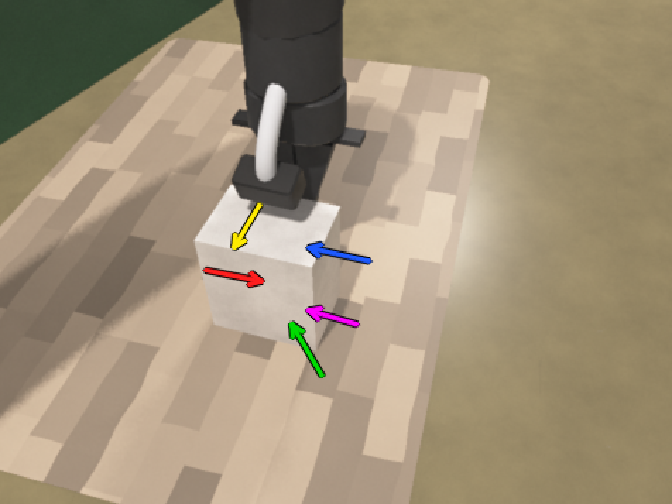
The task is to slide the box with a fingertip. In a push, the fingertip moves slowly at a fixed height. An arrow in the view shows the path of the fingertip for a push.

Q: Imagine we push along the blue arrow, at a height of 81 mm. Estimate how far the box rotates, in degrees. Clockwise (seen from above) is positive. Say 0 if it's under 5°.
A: 0
